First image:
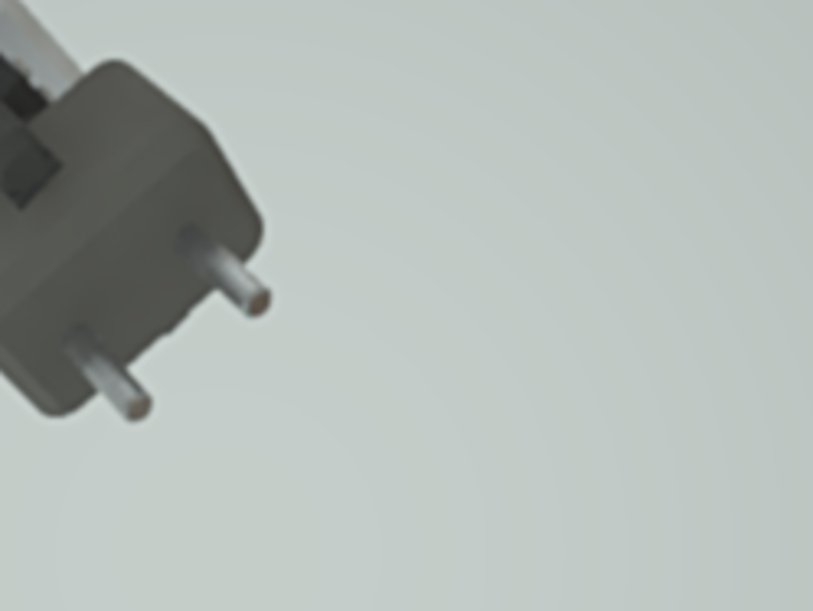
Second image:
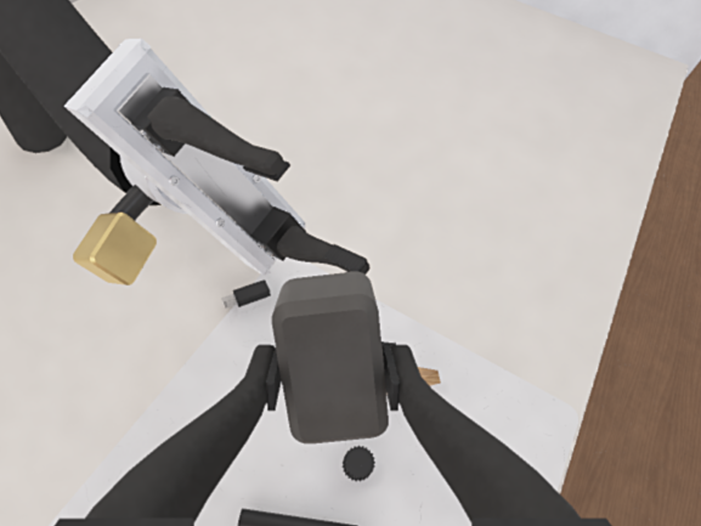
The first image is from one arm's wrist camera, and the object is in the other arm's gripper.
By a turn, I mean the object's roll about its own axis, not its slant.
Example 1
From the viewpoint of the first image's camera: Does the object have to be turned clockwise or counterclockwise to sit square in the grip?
counterclockwise
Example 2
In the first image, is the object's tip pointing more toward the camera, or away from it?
toward
